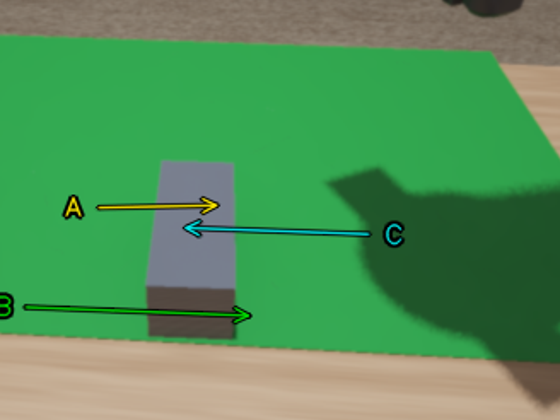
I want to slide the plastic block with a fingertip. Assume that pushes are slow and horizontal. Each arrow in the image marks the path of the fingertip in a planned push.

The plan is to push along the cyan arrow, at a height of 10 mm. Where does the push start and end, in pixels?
From (368, 234) to (185, 227)

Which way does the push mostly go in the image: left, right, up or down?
left

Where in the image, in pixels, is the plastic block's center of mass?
(194, 243)

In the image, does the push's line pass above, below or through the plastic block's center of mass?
Above it

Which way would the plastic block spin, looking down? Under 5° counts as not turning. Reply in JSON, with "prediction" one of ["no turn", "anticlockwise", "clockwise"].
{"prediction": "anticlockwise"}
